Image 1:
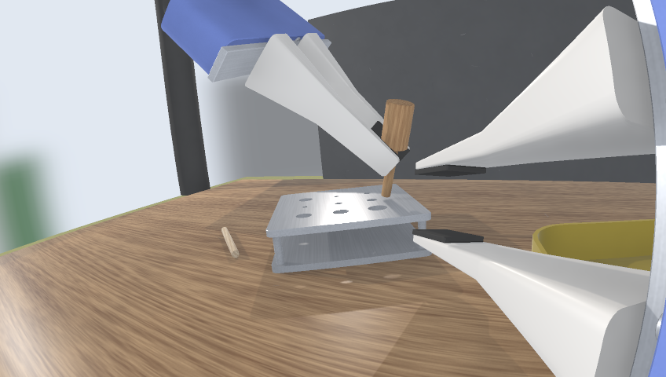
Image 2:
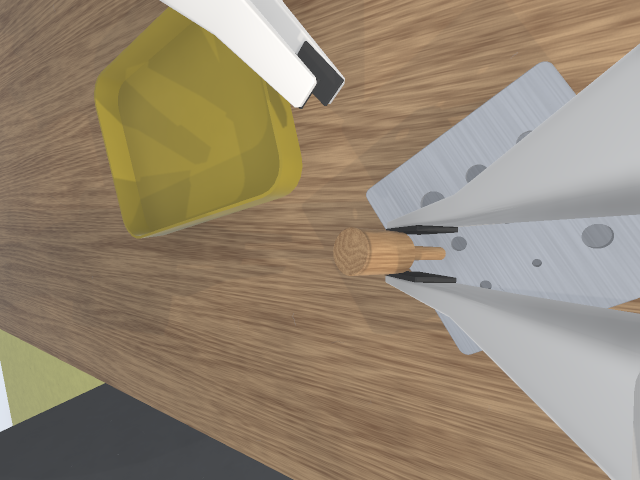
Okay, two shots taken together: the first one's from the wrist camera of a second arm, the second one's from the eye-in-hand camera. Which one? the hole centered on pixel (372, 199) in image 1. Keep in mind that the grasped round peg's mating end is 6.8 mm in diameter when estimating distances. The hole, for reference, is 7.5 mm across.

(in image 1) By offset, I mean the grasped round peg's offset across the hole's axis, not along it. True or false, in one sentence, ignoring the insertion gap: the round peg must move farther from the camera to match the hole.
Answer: False, it must not move farther from the camera.

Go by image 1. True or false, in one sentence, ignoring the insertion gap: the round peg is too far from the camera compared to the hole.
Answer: True, it is too far from the camera.

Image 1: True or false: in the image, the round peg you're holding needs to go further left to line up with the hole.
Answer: True

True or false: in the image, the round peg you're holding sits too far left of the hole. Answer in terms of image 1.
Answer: False

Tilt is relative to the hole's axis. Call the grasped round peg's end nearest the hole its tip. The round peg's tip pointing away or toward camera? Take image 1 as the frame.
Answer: away

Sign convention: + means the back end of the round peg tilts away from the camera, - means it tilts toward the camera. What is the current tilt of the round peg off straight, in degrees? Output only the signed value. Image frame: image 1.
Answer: -15

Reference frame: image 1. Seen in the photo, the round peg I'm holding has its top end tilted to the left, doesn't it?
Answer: No
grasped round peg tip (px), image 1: (385, 195)
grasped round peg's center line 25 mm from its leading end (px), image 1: (391, 163)
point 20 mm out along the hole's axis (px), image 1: (369, 172)
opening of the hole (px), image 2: (458, 243)
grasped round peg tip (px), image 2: (439, 253)
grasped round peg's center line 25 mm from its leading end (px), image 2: (412, 253)
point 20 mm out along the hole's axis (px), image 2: (451, 249)
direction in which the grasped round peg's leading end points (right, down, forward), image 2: [0.75, 0.03, 0.66]
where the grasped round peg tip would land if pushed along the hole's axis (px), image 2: (440, 252)
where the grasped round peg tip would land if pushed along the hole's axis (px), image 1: (386, 198)
